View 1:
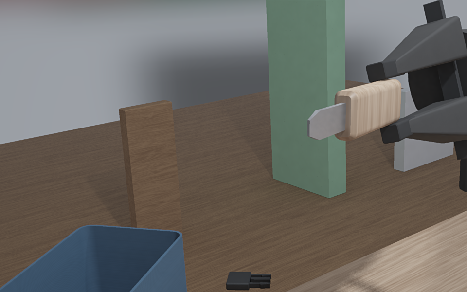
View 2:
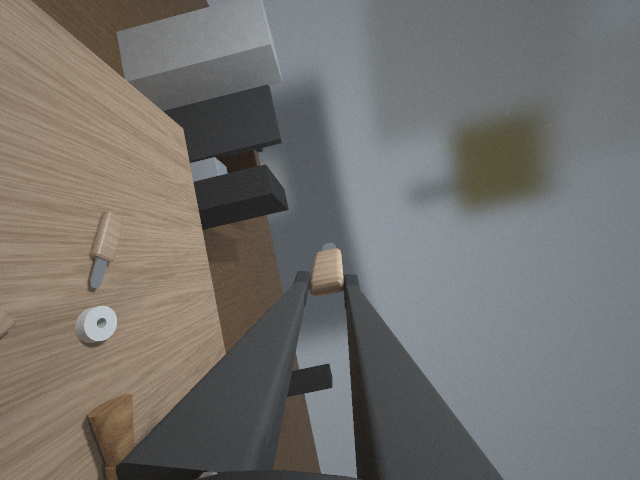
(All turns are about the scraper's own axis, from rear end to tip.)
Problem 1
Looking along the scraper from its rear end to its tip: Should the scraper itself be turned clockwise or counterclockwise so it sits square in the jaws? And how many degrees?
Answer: clockwise, 16 deg
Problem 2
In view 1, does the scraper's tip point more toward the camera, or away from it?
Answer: toward
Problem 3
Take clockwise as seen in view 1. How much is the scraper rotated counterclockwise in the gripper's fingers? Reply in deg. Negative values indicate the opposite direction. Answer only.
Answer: -16
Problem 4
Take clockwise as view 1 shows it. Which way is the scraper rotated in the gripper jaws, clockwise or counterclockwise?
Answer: clockwise
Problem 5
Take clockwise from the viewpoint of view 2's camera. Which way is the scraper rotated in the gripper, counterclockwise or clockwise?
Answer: counterclockwise
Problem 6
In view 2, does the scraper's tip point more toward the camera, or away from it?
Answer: away
